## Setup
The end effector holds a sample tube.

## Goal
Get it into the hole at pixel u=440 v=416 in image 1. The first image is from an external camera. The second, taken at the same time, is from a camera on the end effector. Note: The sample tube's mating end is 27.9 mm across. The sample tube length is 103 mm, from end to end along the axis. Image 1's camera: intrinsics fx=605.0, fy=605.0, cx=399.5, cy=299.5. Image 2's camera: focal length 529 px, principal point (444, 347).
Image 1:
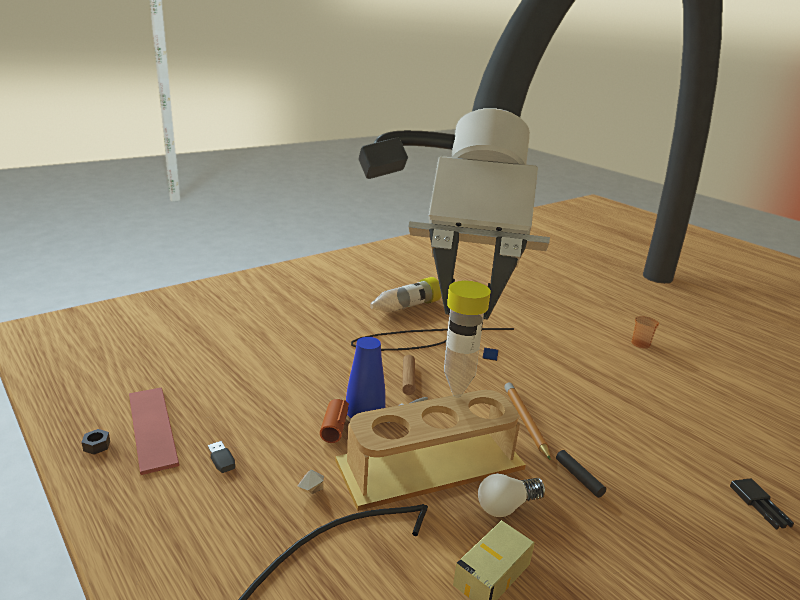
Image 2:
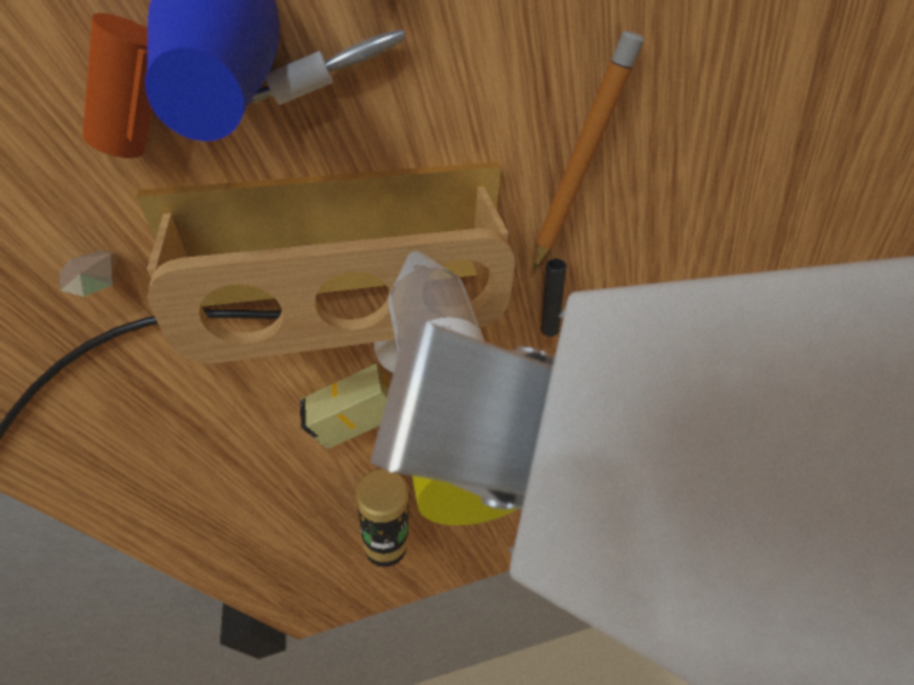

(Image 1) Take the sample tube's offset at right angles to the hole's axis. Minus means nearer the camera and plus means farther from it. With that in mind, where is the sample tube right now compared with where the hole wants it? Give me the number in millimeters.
+30.7 mm
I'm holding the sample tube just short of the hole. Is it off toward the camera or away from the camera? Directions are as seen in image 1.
It's off away from the camera.
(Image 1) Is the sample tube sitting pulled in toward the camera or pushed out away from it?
Pushed out away from the camera, 30.7 mm.
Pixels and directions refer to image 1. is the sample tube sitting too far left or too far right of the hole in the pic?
too far right
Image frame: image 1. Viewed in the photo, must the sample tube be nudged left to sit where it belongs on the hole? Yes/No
Yes
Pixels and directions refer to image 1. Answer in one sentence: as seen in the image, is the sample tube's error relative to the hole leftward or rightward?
Its error is rightward.
